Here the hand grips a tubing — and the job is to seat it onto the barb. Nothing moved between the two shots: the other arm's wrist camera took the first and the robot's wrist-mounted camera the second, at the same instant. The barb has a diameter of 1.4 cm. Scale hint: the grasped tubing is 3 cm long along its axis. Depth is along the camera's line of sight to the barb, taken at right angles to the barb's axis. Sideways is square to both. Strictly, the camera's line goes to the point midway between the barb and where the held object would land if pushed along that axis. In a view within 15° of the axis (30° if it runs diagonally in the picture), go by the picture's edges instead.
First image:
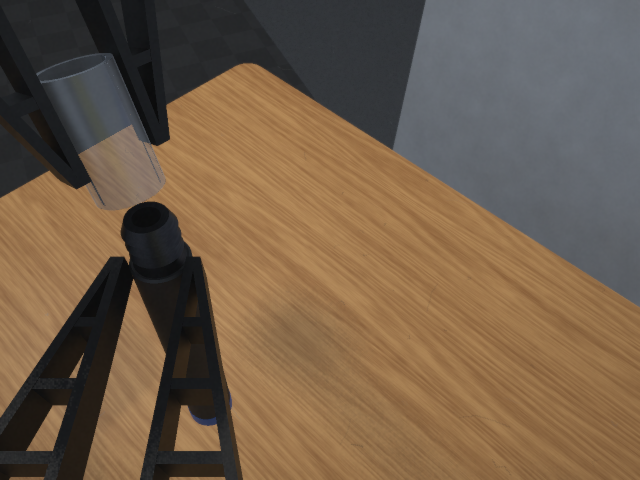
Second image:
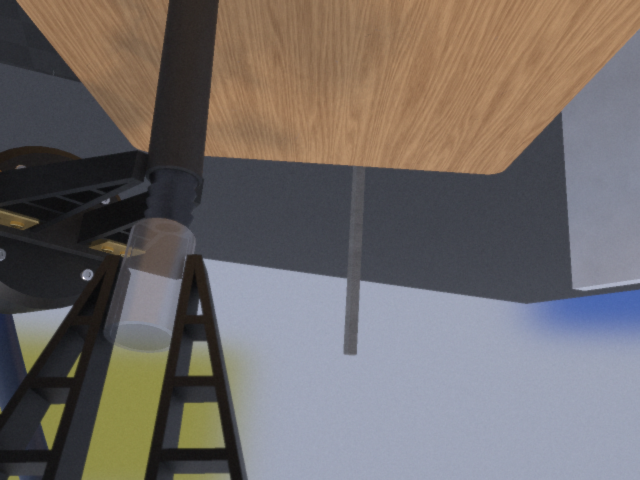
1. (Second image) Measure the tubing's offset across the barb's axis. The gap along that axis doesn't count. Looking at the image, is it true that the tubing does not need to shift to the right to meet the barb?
No
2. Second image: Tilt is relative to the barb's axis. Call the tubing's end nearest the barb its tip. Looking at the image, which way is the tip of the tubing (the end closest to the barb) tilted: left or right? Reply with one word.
right
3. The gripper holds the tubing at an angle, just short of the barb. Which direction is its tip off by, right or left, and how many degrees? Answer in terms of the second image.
Right, 4.4 degrees
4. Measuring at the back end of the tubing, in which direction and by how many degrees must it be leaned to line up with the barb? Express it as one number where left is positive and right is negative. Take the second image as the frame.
-4.4°
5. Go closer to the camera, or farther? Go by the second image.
Farther.
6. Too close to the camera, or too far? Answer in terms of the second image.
Too close.
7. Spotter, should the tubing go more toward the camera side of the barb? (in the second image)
No
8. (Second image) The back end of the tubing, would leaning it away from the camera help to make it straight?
Yes
